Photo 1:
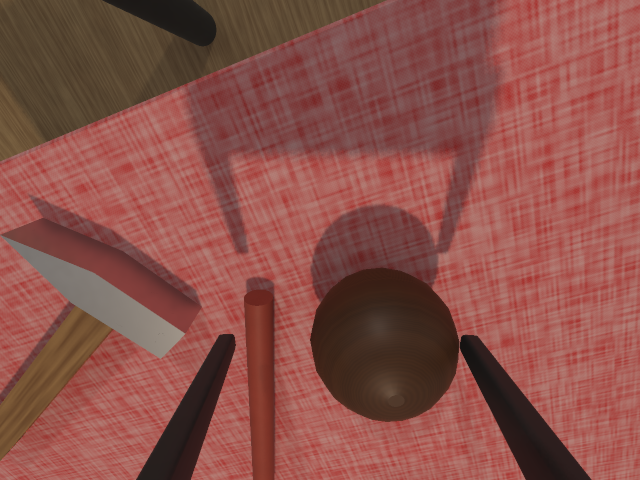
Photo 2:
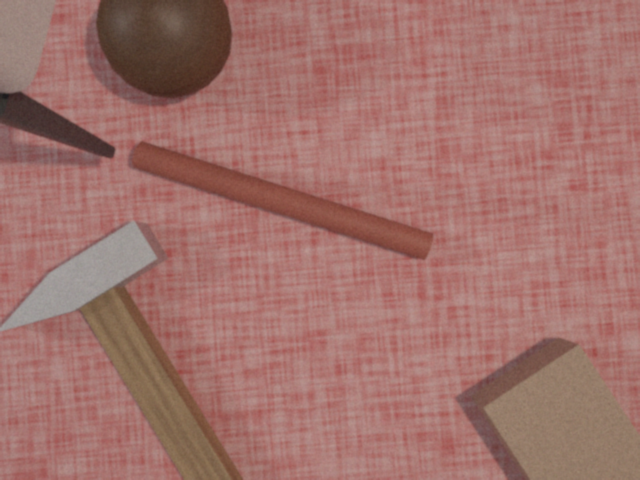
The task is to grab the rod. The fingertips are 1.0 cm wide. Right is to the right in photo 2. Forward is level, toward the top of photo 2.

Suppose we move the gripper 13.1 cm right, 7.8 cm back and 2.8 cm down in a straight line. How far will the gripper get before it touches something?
About 0.1 cm
